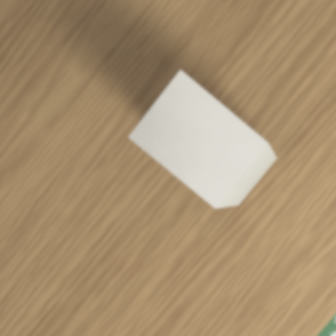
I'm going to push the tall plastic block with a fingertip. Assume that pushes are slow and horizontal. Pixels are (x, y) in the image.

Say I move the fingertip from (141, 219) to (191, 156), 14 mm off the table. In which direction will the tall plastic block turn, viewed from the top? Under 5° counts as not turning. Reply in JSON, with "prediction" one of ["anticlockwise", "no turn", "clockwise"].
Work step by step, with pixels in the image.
In the image, it goes mostly up.
The center of mass is at (214, 149). Projected to the push's height, it's at (222, 153).
The push's line passes left of the center of mass.
Pushing up, left of the center of mass, turns it clockwise.
Answer: {"prediction": "clockwise"}
